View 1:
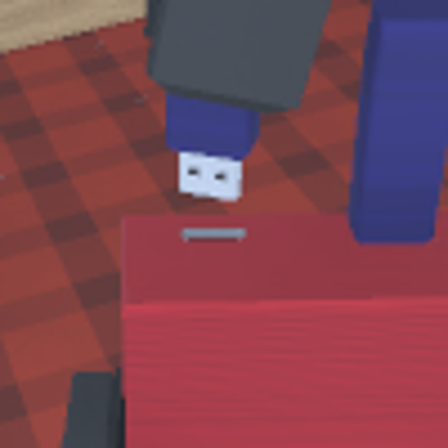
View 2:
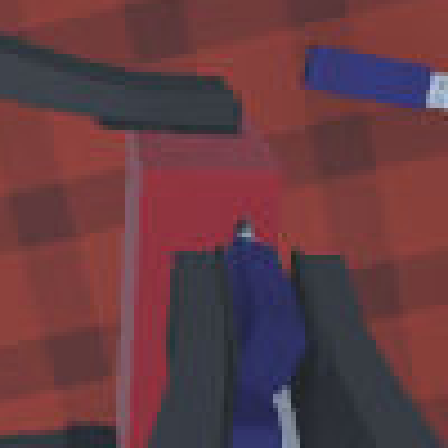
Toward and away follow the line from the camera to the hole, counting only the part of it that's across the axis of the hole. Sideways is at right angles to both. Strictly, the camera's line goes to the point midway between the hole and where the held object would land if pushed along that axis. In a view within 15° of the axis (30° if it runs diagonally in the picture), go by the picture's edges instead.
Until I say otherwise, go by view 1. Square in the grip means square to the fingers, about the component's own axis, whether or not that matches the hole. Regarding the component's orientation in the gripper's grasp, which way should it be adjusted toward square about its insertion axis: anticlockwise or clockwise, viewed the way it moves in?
Anticlockwise
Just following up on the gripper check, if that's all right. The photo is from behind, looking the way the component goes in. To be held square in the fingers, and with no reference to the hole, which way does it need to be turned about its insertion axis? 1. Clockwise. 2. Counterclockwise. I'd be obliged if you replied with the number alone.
2
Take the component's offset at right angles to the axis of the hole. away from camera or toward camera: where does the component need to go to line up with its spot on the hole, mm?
away from camera, 2.0 mm
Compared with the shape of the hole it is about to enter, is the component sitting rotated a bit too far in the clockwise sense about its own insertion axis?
Yes
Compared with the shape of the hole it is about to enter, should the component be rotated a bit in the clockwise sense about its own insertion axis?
No
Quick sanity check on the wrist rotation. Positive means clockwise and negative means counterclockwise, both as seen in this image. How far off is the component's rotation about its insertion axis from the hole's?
19°
